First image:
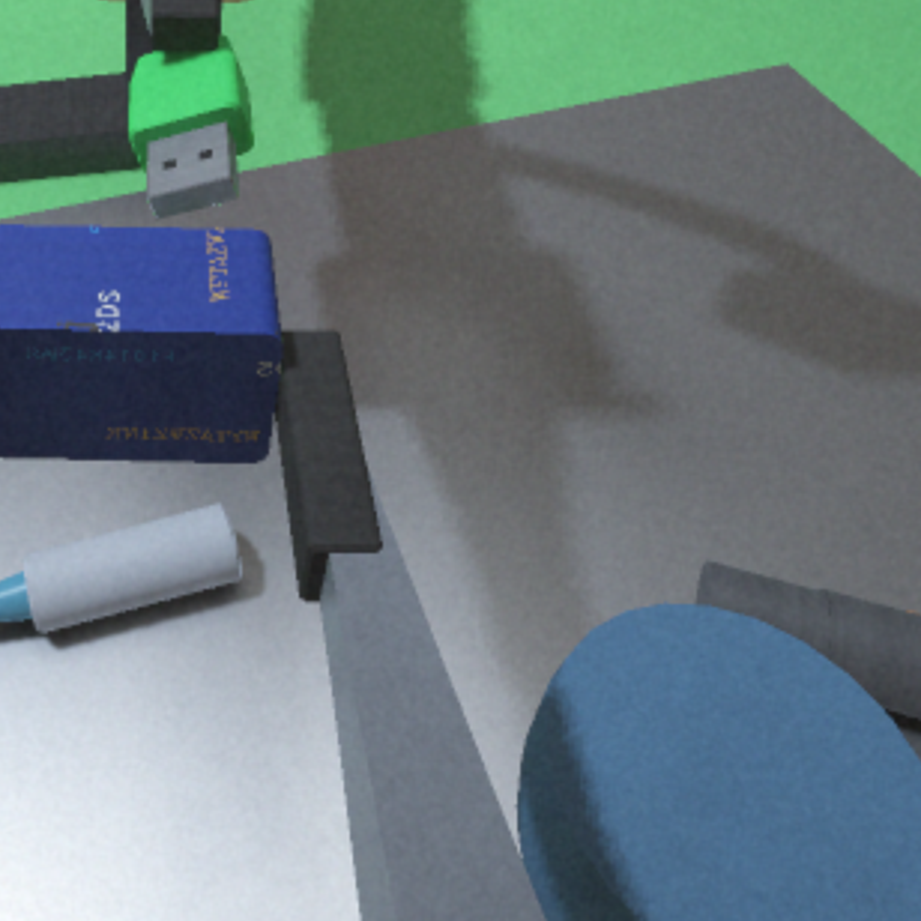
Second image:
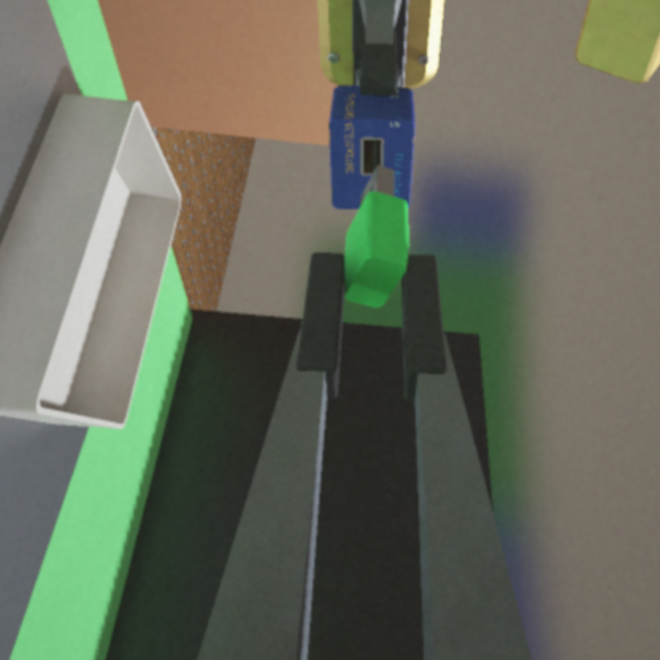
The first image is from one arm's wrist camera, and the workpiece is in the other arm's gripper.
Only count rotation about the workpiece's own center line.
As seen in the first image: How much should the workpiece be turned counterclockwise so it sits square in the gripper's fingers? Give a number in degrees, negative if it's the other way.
-21
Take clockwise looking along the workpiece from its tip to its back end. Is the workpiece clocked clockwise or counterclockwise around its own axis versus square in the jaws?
Counterclockwise
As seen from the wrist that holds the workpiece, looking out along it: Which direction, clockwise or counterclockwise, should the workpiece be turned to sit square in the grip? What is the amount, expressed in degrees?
21° counterclockwise
